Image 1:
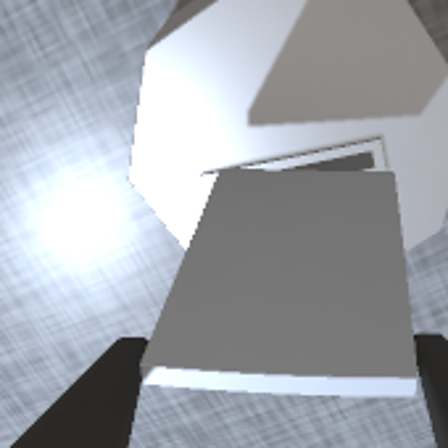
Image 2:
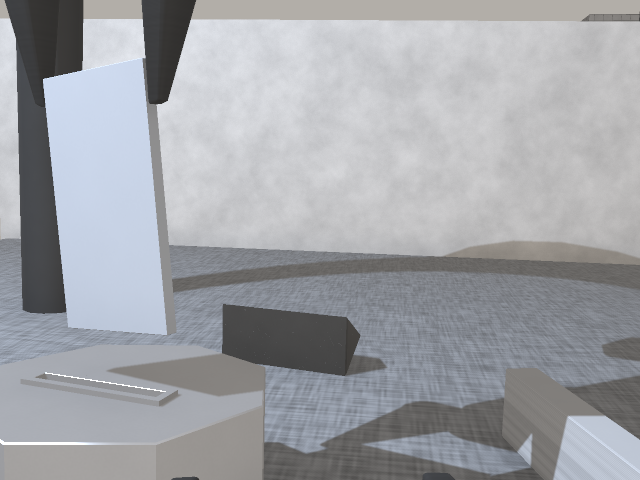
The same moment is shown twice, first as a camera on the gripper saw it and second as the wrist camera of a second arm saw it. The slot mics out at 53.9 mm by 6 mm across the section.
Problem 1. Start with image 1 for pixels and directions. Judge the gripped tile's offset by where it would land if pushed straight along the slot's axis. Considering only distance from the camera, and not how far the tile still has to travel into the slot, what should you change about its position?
Move it farther from the camera
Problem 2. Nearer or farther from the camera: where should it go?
farther
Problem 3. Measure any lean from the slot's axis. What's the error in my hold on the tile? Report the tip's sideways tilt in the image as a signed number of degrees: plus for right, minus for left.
5.7°
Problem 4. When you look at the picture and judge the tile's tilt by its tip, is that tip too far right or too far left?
The tip is too far right.
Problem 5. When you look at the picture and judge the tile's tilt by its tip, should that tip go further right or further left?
The tip should go further left.
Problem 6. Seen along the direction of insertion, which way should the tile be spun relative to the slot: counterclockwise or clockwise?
It should be spun counterclockwise.
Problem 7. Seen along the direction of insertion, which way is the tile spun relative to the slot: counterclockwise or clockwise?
It's spun clockwise.
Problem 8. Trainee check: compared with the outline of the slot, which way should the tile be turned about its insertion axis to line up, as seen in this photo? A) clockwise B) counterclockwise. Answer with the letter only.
B
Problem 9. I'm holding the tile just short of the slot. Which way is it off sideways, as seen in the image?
Right.
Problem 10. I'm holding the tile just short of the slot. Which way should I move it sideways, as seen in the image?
Left.
